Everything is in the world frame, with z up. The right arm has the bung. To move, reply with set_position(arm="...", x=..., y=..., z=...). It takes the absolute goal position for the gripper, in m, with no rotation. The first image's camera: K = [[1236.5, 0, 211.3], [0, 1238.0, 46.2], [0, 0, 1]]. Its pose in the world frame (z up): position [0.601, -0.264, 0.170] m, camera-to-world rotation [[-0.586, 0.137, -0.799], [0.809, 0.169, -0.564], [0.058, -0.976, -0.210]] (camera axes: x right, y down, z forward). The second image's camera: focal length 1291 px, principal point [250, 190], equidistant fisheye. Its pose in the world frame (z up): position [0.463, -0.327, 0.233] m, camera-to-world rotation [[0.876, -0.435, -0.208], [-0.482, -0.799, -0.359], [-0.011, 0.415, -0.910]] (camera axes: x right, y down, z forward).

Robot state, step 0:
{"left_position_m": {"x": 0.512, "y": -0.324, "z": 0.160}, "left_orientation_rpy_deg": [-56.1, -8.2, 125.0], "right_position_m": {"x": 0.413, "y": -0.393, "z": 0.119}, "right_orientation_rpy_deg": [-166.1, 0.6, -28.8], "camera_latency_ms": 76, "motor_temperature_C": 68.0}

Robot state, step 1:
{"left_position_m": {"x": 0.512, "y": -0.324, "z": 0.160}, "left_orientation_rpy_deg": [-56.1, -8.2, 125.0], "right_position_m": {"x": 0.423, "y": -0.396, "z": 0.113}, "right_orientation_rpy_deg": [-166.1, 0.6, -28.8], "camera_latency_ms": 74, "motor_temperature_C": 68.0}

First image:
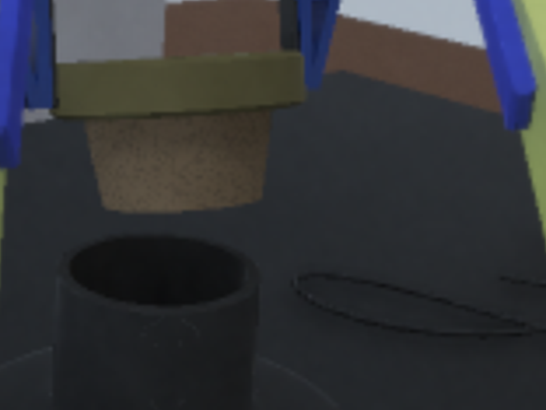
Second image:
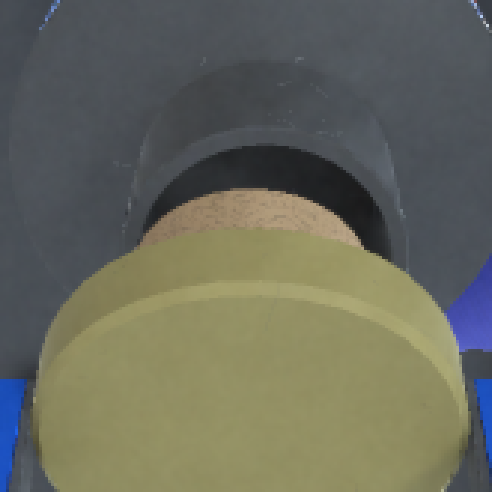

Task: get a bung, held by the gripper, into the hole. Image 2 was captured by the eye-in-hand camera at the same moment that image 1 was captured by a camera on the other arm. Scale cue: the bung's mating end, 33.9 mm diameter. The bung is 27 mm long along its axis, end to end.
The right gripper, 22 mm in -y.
set_position(arm="right", x=0.423, y=-0.418, z=0.113)
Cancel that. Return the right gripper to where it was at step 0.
set_position(arm="right", x=0.413, y=-0.393, z=0.119)
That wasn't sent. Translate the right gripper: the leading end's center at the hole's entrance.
set_position(arm="right", x=0.422, y=-0.401, z=0.098)
